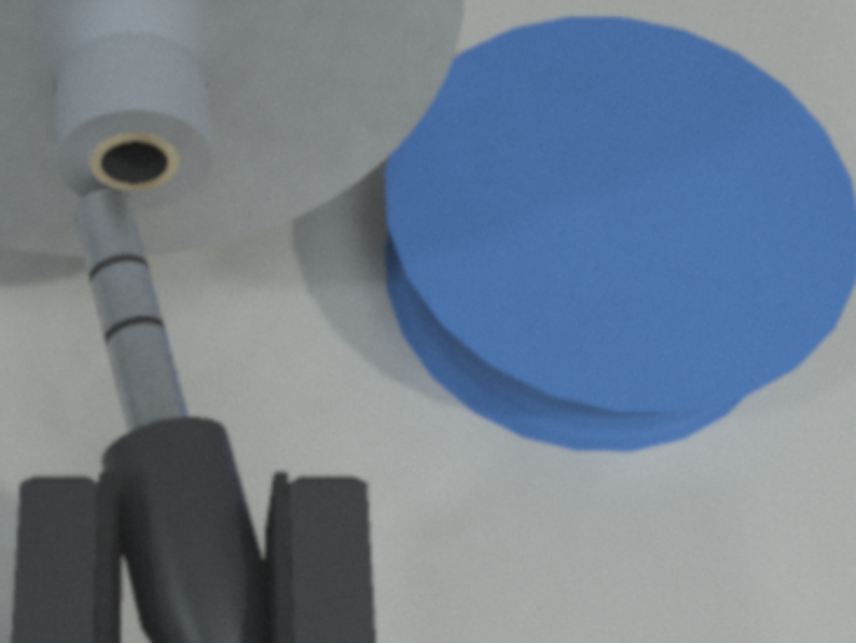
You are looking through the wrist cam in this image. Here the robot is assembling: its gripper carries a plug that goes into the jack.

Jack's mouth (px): [134, 162]

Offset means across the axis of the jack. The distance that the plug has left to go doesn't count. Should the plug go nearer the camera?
Yes

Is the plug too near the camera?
No

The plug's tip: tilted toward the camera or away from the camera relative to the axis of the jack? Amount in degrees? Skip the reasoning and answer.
Away, 1°

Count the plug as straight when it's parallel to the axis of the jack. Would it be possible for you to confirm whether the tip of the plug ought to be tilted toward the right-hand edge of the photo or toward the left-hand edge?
It ought to be tilted toward the right-hand edge.

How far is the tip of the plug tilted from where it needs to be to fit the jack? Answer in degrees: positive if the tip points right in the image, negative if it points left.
-11°
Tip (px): [100, 202]
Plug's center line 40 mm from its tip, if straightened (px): [109, 552]
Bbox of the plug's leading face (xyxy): [80, 189, 120, 215]
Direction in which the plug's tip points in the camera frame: [-0.24, -0.91, 0.35]
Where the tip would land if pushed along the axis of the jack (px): [100, 198]
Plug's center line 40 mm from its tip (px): [188, 540]
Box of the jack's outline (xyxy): [100, 140, 168, 184]
